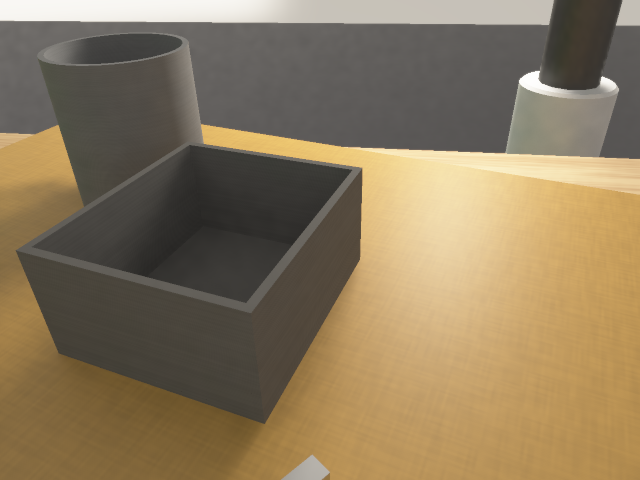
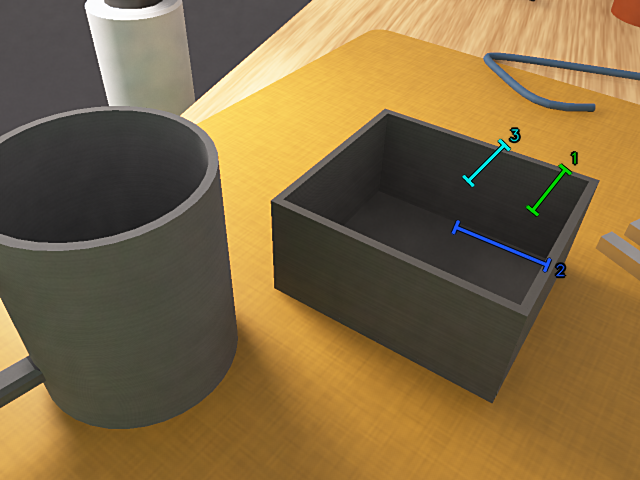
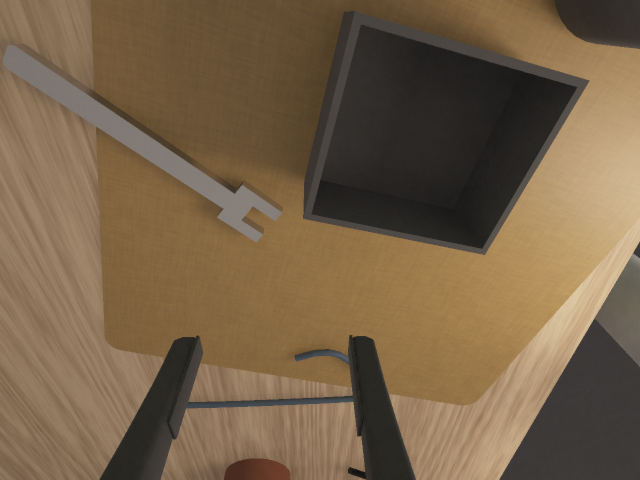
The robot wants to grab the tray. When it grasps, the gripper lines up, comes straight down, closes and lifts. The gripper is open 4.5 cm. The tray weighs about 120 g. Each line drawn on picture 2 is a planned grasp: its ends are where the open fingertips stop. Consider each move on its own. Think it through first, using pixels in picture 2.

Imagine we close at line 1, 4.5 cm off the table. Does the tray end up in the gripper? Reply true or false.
Open fingertips: (532, 210) and (565, 169)
Way in: clear.
The fingers overlap it by 1.2 cm from their tips.
Width at the pads: 0.3 cm
Once gripped, the pads press on it head-on.
Weight: about 120 g
Center of mass: (429, 246), 6.5 cm horizontally from the middle of where it's gripped
The pads can hold that.
Answer: true

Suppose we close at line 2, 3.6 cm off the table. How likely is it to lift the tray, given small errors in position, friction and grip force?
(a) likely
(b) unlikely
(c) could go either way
Open fingertips: (455, 227) and (547, 265)
Way in: a finger hits the tray at (559, 237).
Answer: b
